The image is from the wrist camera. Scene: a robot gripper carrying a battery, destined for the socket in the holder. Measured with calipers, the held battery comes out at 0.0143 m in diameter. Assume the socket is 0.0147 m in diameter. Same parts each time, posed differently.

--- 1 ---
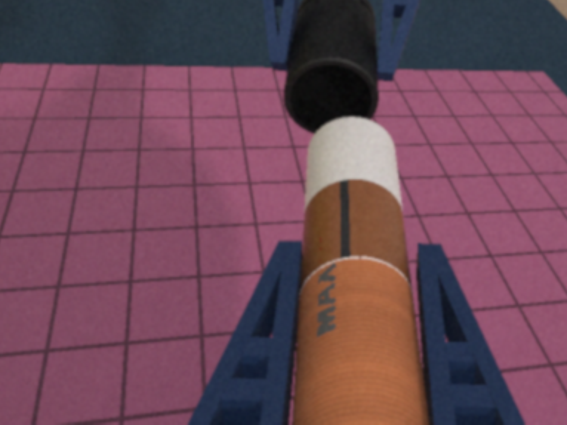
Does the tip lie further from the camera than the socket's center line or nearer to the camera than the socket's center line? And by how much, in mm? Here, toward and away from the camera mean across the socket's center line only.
Further, 1.6 mm
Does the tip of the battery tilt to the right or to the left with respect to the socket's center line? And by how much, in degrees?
Left, 2°
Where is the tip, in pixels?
x=351, y=152

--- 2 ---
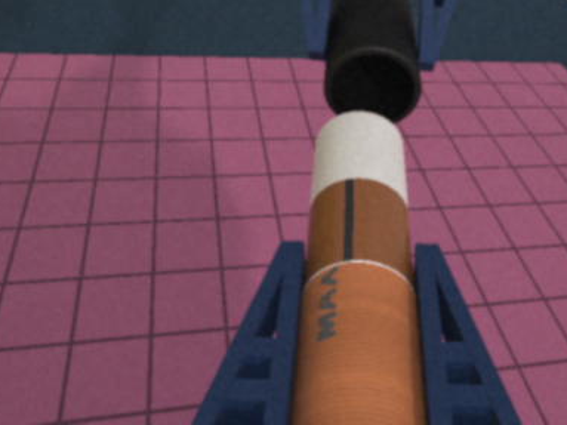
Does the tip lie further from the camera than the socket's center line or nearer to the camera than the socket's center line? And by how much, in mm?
Further, 4.1 mm
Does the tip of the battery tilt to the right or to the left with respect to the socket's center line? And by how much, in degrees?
0°
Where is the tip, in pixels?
x=359, y=145

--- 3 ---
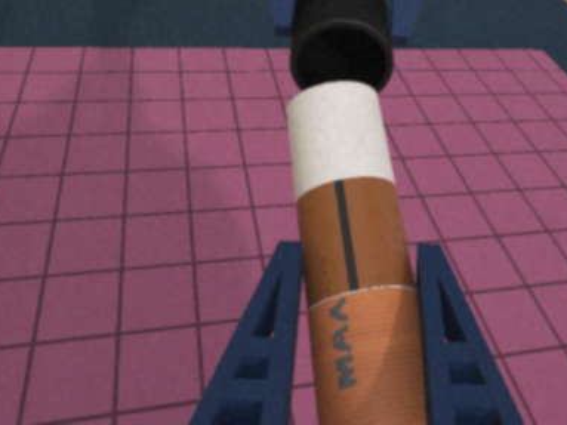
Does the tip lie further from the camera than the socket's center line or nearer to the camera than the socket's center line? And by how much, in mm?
Further, 2.6 mm
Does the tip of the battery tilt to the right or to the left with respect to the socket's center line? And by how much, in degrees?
Left, 9°
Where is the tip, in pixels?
x=331, y=102

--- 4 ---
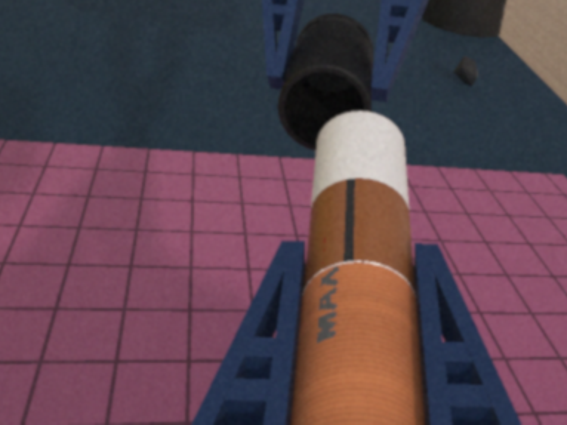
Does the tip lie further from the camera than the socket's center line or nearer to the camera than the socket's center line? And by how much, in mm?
Nearer, 1.3 mm
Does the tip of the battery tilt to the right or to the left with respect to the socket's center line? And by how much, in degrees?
Left, 3°
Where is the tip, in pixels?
x=360, y=145

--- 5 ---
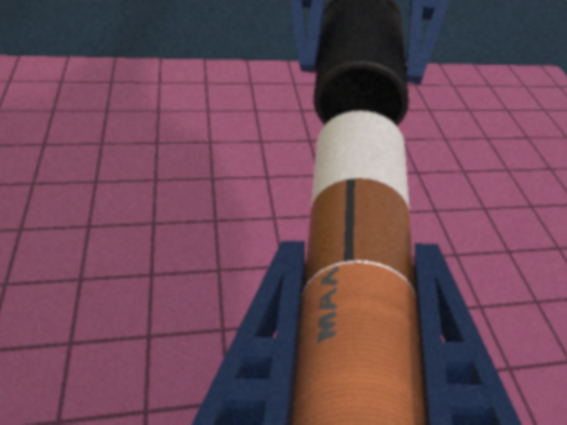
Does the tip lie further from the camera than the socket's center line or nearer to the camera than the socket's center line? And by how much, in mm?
0.0 mm
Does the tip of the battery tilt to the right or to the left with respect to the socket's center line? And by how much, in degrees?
0°
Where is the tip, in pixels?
x=360, y=145

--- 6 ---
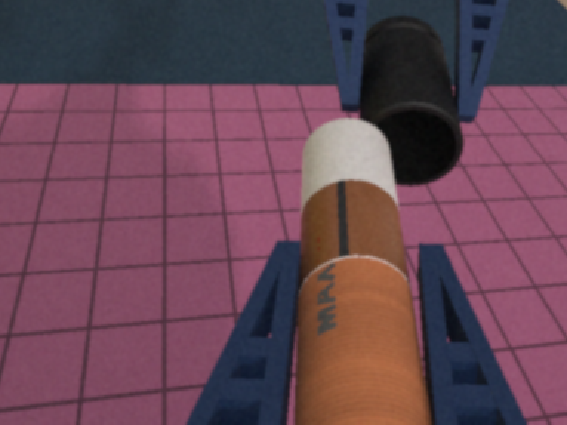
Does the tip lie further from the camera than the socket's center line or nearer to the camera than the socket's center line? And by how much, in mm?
Further, 0.5 mm
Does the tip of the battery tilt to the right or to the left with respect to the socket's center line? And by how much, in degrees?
Left, 3°
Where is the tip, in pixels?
x=346, y=154

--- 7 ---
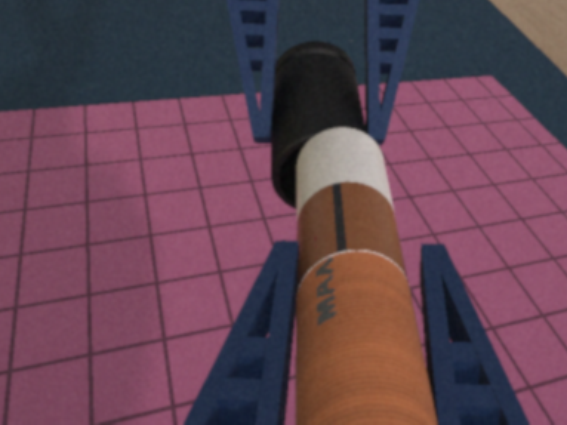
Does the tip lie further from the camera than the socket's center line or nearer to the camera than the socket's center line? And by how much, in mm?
Nearer, 2.8 mm
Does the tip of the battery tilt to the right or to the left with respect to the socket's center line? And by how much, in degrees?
Right, 1°
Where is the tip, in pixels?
x=340, y=165

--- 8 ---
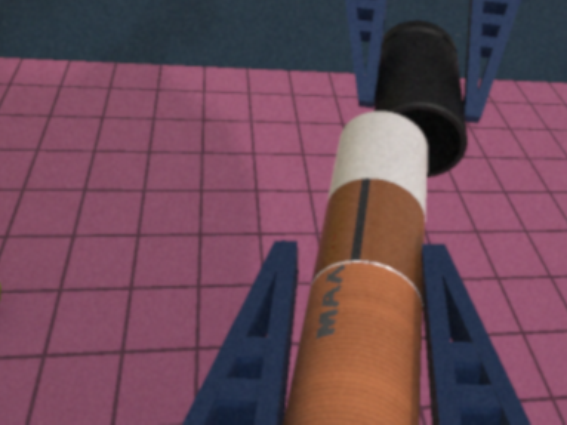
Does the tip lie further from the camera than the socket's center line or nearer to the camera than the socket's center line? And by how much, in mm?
Nearer, 8.1 mm
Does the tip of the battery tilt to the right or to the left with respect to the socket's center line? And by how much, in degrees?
Right, 3°
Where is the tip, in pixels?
x=383, y=145
